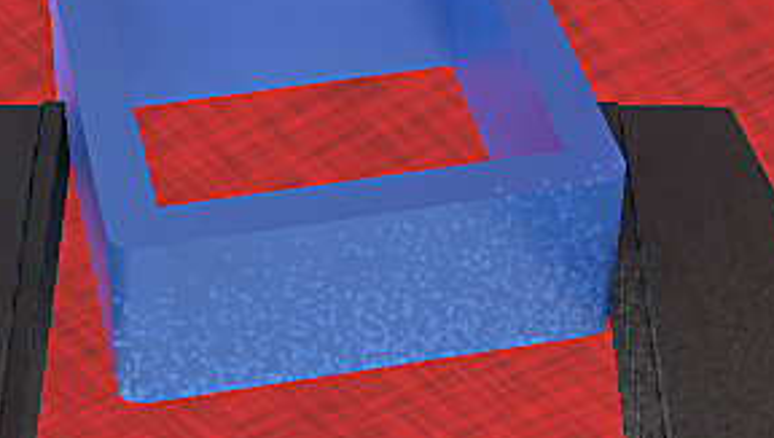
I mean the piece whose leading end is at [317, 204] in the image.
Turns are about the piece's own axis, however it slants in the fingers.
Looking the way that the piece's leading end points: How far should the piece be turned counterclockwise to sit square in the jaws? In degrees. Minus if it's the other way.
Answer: -13
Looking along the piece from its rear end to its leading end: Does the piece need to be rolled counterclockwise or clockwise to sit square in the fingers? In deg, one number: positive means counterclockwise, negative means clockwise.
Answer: -13
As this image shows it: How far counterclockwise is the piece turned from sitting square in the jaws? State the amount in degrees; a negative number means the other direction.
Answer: 13
